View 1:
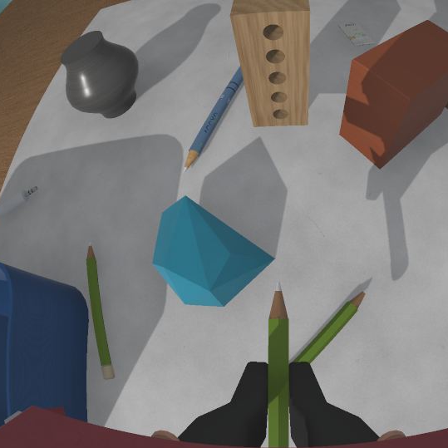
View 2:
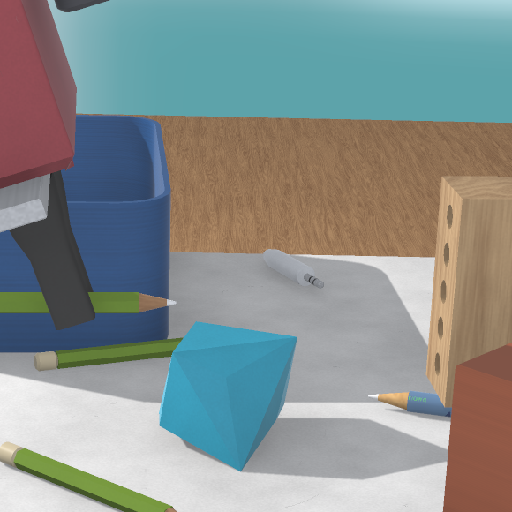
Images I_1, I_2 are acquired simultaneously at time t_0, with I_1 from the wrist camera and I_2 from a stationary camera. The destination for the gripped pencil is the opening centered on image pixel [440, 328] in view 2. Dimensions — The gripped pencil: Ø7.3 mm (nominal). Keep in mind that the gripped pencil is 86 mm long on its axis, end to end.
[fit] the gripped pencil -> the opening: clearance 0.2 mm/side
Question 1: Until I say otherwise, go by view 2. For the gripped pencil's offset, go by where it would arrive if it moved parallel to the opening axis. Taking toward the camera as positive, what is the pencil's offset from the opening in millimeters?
3.3 mm

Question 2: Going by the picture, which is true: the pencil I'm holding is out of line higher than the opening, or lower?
higher

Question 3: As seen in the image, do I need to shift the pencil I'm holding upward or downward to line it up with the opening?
downward

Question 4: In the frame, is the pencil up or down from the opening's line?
It's up from the line in the frame.
